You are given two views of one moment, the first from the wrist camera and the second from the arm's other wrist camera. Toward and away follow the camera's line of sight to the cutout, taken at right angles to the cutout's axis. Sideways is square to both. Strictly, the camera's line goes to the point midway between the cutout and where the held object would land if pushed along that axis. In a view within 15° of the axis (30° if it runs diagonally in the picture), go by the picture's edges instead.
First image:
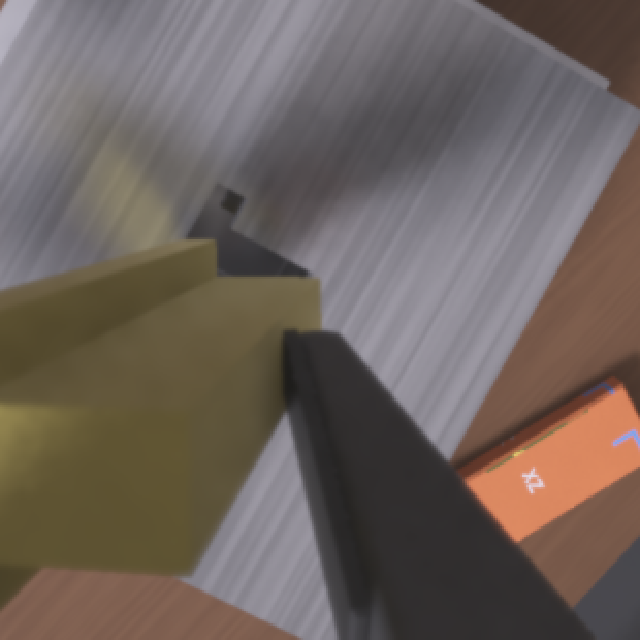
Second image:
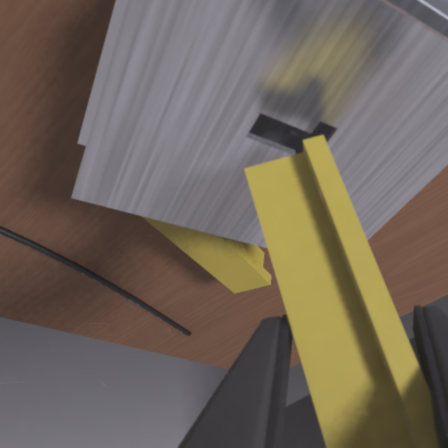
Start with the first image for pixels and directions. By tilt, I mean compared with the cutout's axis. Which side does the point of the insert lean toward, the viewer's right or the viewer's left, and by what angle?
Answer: The viewer's right, 12°
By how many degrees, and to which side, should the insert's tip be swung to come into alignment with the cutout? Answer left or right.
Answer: 12 degrees, left
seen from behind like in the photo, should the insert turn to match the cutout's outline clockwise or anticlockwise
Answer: clockwise
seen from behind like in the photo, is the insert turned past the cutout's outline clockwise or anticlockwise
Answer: anticlockwise
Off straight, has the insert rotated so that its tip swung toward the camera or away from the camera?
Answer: Away from the camera
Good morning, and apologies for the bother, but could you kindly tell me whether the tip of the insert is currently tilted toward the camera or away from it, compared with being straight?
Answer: Away
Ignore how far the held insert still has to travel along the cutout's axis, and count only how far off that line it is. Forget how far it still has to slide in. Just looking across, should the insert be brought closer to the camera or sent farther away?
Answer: closer
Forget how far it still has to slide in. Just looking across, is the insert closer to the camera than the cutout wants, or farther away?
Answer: farther away
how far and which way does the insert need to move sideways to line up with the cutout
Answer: 1 mm right
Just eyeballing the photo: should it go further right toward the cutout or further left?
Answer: It should go further right.
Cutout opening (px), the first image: [241, 270]
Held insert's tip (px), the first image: [250, 311]
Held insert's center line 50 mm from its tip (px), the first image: [161, 383]
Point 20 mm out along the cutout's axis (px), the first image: [260, 313]
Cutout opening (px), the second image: [287, 138]
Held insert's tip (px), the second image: [286, 167]
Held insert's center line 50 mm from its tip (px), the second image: [350, 351]
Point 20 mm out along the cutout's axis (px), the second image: [284, 190]
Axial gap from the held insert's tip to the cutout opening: 14 mm
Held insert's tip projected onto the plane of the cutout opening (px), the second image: [288, 133]
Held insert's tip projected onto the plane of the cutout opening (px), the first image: [238, 283]
